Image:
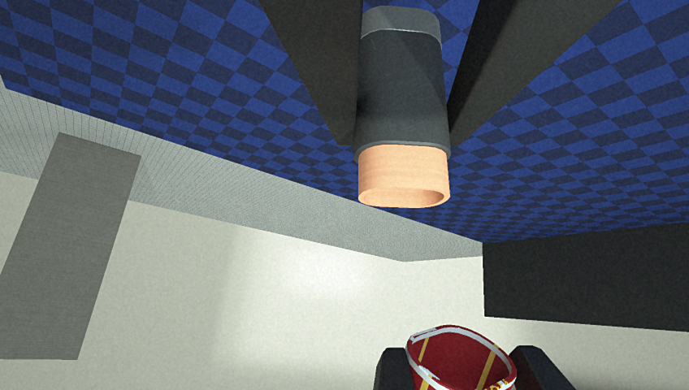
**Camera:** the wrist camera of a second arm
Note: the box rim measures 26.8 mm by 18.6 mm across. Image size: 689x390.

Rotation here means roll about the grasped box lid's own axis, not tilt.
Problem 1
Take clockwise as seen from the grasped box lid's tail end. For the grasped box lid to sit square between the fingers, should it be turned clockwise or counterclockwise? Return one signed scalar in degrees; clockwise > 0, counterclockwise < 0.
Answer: -29

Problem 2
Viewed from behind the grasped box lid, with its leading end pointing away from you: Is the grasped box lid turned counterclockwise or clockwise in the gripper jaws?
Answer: Clockwise

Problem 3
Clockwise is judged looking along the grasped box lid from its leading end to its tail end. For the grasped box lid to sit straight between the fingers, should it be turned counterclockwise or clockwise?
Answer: Clockwise
